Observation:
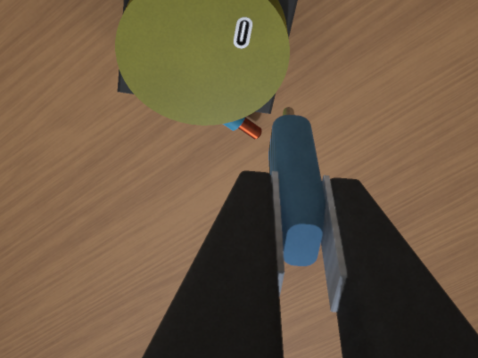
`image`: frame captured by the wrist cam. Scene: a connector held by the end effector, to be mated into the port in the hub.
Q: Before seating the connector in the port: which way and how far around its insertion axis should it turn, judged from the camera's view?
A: clockwise 4°
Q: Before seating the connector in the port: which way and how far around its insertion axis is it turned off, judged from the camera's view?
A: counterclockwise 4°
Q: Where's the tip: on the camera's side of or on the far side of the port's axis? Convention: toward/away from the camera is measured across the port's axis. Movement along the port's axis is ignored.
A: far side
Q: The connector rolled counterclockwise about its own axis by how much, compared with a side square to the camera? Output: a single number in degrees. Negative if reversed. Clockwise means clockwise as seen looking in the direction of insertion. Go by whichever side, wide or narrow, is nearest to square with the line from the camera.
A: -13
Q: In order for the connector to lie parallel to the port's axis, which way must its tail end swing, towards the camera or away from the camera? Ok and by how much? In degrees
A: away, 1°
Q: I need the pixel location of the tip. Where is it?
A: x=286, y=121
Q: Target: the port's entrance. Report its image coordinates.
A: x=242, y=32
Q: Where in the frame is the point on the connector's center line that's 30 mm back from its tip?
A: x=298, y=217
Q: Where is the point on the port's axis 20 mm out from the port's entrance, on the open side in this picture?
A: x=242, y=66
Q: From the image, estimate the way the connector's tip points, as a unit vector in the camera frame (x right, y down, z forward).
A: [0.01, -0.47, 0.88]
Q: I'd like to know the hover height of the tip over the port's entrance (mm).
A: 44.0 mm
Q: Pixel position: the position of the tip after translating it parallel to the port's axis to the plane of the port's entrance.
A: x=276, y=35
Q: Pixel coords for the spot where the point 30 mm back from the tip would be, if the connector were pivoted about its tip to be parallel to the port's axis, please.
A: x=298, y=218
